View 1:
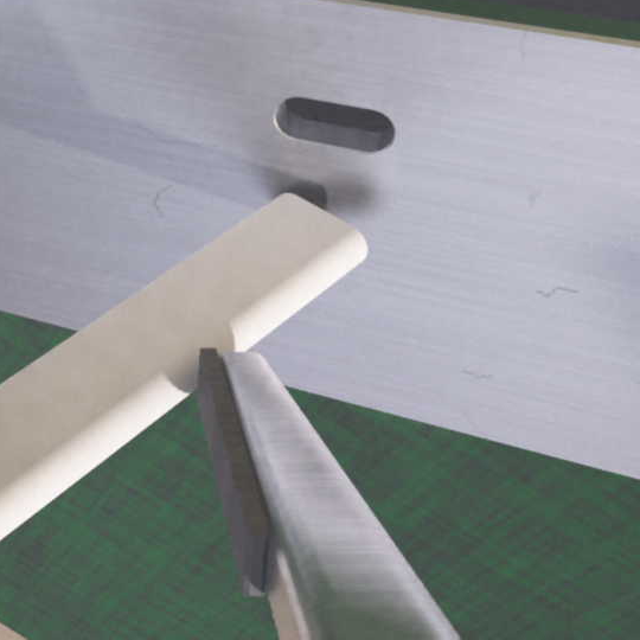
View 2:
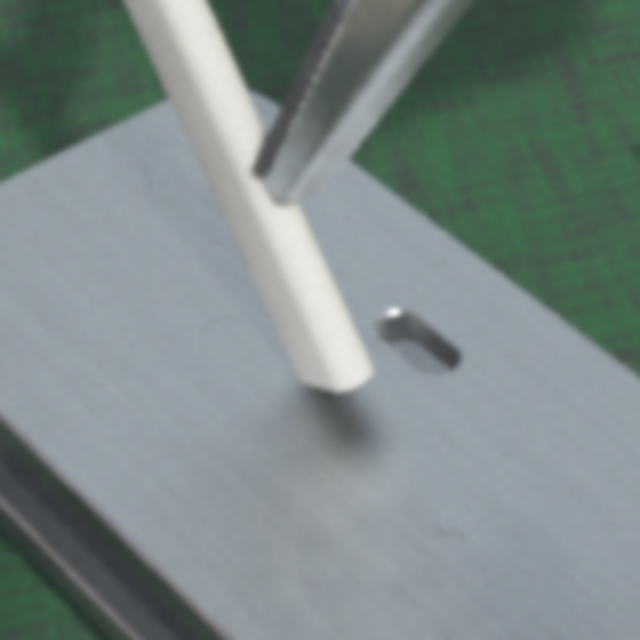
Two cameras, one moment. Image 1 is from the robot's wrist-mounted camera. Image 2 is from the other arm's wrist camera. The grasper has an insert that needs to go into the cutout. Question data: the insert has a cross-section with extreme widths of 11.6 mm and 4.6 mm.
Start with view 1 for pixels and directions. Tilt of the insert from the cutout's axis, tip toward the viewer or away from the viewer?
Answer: Toward

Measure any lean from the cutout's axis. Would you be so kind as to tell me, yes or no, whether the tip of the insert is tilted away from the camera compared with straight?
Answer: No

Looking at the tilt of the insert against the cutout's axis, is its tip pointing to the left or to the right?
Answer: Right

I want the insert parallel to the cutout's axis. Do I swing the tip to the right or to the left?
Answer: Left

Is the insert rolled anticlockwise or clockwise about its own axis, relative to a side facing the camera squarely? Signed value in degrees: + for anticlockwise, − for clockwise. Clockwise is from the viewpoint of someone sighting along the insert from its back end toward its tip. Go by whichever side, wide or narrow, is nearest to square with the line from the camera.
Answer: 33.8

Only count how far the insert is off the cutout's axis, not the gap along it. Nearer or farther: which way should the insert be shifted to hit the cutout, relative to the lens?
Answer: Nearer

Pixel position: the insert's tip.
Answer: [320, 227]

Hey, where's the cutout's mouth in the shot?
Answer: [333, 125]

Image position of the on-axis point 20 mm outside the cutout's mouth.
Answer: [290, 238]

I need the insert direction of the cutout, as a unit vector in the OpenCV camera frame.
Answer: [0.37, -0.55, 0.75]

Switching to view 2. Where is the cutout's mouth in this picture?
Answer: [418, 342]

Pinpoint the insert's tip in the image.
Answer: [336, 375]

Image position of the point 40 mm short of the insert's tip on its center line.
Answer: [179, 31]

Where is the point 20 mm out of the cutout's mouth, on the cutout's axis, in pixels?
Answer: [401, 195]

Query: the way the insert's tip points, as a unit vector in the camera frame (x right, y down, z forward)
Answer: [0.35, 0.91, 0.24]

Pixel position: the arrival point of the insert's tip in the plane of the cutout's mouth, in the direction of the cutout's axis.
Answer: [339, 394]

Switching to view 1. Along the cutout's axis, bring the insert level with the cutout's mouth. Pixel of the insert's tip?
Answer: [325, 212]
